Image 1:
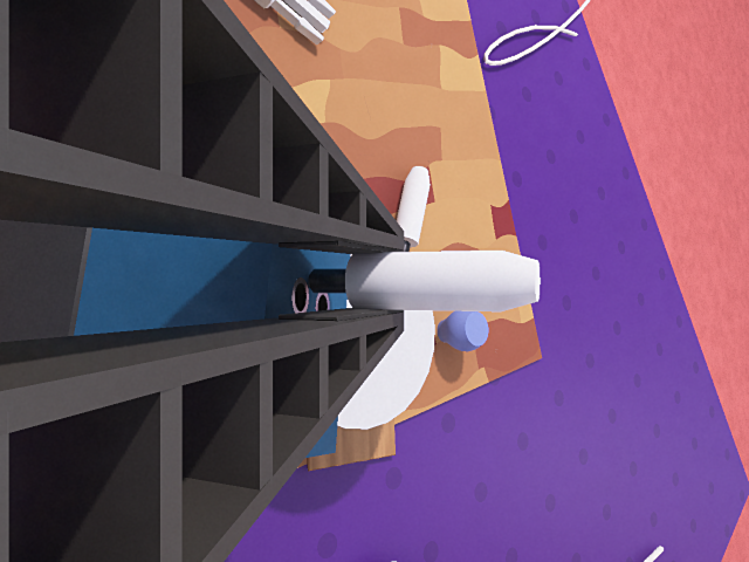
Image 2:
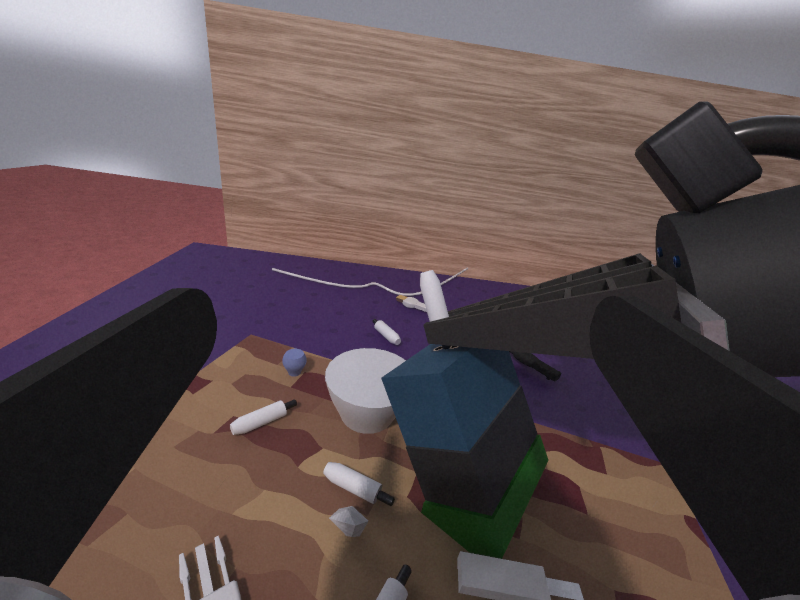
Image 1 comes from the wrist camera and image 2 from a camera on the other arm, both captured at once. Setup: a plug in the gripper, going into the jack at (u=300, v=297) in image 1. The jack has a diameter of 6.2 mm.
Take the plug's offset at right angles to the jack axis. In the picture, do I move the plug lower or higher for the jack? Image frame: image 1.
Move it lower in the picture.

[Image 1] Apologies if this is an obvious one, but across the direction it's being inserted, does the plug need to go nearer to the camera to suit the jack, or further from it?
nearer

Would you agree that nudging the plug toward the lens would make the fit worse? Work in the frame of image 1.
No

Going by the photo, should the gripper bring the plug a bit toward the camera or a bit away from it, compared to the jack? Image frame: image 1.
A bit toward the camera, 4 mm.

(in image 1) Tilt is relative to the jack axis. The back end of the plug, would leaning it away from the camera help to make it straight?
Yes

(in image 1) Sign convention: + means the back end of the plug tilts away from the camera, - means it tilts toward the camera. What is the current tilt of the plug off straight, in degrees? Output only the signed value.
-5

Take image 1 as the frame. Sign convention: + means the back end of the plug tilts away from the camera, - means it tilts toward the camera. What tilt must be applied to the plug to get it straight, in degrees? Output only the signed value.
+5
